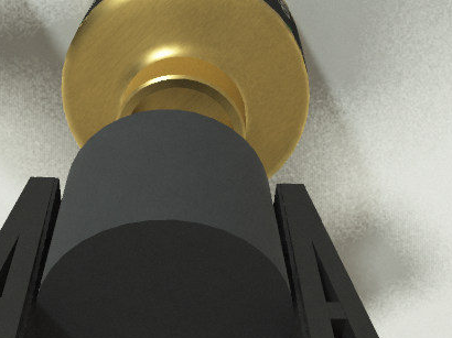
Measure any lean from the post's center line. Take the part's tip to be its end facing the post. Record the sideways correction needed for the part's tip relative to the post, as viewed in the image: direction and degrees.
Right, 4.0°
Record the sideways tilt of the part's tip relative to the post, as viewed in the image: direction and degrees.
Left, 4.0°
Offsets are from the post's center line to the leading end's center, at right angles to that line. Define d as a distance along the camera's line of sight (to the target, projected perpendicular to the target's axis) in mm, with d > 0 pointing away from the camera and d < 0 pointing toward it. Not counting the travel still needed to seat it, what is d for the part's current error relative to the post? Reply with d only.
-5.2
